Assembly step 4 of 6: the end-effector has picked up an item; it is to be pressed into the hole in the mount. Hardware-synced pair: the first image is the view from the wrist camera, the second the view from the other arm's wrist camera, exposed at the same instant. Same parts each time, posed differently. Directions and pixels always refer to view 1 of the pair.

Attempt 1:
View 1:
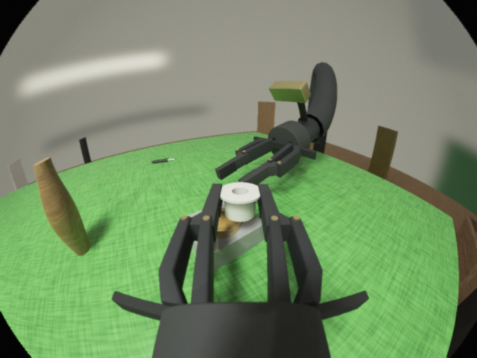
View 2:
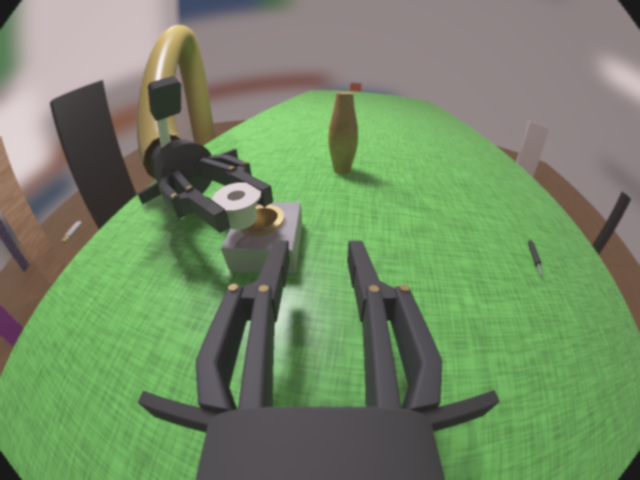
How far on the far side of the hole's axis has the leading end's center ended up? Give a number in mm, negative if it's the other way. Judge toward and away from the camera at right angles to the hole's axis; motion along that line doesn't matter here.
-2
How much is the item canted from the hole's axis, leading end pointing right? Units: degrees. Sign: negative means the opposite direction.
0.0
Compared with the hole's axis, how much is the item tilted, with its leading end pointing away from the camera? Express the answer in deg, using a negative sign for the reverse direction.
-4.1
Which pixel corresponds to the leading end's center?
(240, 212)
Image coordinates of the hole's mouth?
(220, 220)
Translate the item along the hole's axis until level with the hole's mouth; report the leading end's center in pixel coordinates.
(240, 220)
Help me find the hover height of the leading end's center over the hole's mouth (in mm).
10 mm

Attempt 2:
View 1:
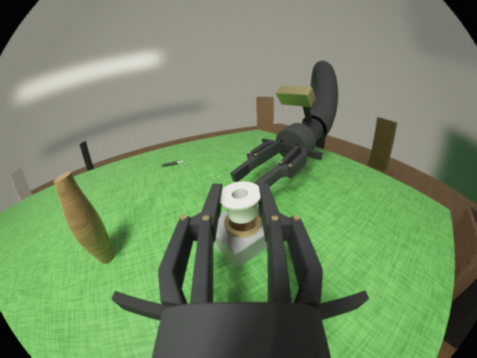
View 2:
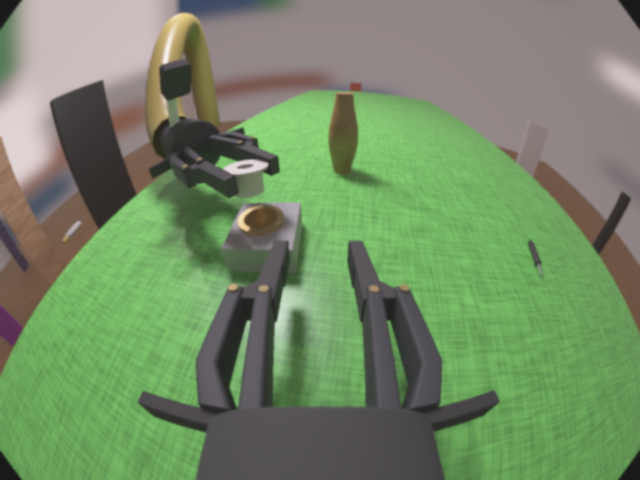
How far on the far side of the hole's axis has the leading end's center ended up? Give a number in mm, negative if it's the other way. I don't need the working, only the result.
-12
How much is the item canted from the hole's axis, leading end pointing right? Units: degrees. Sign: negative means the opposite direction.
5.0
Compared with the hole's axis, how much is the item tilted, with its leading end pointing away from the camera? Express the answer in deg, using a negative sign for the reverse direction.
3.7
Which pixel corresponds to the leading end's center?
(242, 212)
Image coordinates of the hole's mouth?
(242, 221)
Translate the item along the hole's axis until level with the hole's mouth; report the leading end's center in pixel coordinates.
(243, 229)
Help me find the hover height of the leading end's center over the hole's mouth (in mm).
22 mm

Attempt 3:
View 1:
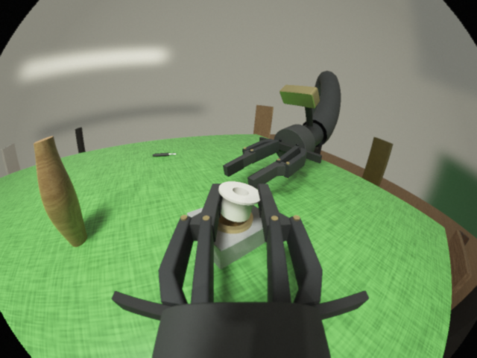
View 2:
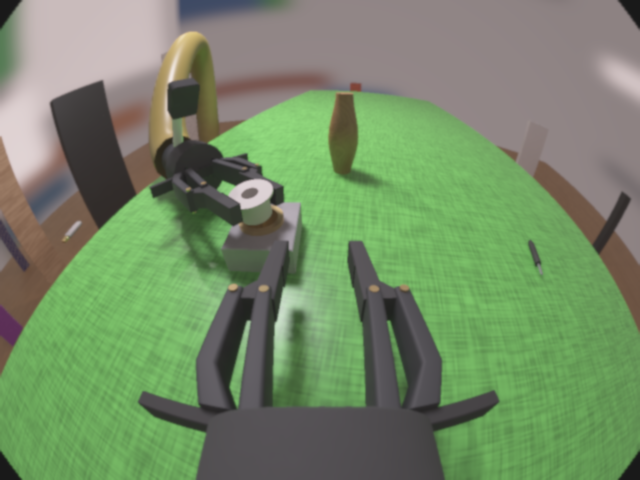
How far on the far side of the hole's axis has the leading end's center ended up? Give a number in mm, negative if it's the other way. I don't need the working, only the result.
-1
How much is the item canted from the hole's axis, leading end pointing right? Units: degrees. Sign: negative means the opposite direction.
-8.1
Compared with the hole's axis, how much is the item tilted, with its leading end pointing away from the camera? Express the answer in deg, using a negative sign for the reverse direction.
-2.9
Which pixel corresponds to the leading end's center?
(235, 212)
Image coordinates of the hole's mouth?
(231, 215)
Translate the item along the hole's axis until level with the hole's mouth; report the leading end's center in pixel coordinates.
(234, 216)
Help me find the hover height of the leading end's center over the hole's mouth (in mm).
5 mm

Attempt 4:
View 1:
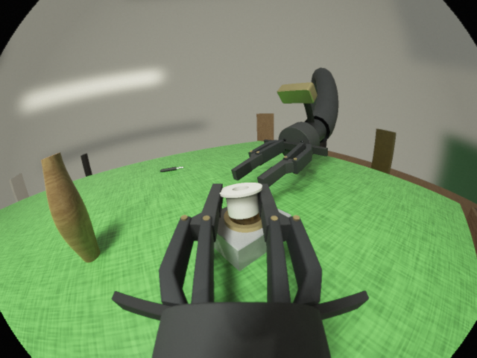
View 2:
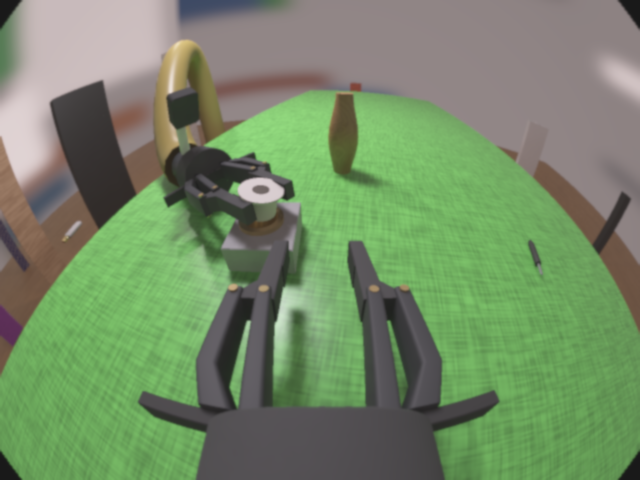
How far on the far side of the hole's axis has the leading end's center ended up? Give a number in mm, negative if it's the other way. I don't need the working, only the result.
-2
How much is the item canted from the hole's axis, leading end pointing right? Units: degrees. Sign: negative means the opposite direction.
5.7
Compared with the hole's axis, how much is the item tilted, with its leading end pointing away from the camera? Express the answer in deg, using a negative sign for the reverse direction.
-9.7
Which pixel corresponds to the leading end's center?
(243, 212)
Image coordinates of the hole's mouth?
(245, 215)
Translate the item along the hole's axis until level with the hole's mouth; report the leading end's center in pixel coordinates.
(244, 216)
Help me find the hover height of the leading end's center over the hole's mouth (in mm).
5 mm

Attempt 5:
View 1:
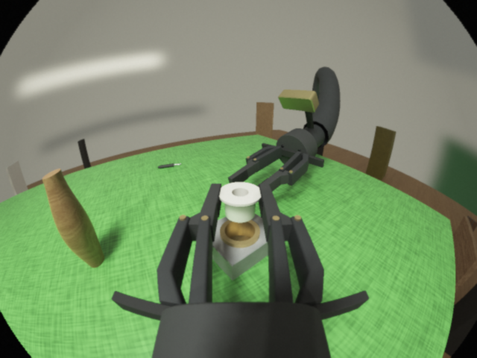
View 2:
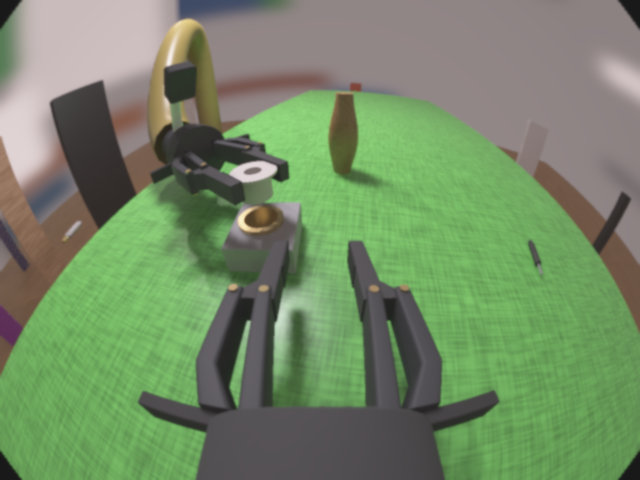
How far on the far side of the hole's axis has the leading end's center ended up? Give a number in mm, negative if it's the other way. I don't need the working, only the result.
0
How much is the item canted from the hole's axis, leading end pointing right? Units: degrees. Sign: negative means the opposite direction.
0.0
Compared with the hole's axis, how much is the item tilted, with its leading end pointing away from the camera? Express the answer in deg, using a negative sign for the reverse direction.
0.0
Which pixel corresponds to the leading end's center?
(240, 212)
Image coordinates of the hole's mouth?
(239, 230)
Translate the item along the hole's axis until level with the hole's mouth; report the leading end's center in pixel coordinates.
(239, 230)
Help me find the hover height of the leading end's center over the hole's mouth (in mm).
22 mm
